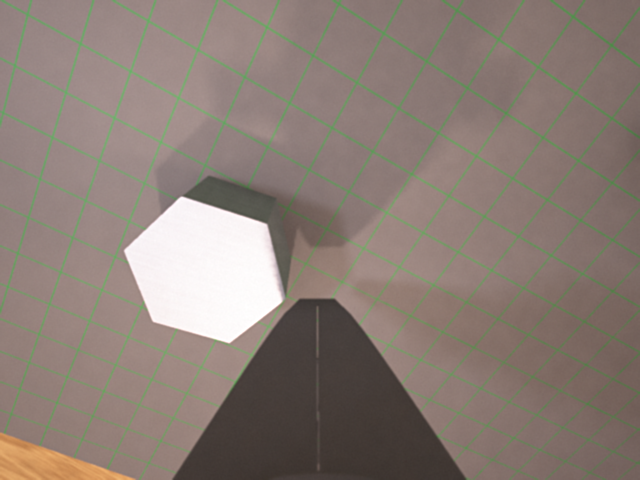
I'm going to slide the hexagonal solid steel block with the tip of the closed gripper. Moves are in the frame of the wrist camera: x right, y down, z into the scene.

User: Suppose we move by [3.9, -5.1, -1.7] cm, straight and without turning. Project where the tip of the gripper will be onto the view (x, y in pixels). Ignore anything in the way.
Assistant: [406, 193]

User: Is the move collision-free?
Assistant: Yes.
